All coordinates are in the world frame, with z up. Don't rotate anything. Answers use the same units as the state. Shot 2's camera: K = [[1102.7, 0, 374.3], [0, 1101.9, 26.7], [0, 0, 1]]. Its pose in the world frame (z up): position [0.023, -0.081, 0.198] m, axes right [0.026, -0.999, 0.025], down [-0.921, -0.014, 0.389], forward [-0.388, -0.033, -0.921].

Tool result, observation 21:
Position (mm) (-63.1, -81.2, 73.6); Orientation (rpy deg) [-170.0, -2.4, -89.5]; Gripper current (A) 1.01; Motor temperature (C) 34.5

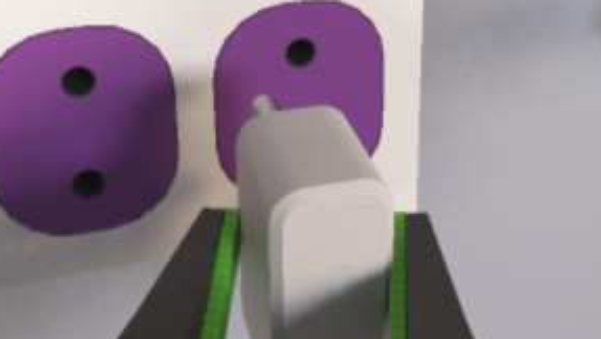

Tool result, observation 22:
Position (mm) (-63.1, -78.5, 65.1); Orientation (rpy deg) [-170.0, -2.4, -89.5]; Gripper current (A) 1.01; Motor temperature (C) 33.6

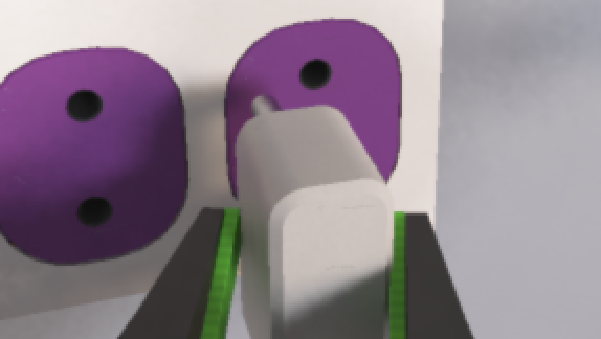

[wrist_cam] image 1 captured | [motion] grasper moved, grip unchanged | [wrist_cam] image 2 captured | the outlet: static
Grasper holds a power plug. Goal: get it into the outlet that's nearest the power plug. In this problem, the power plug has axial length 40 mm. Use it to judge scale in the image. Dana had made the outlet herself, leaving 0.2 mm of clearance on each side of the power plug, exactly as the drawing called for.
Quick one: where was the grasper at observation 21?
(-63.1, -81.2, 73.6)

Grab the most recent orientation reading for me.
[-170.0, -2.4, -89.5]

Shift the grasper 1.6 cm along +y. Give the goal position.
(-63.1, -62.5, 65.1)
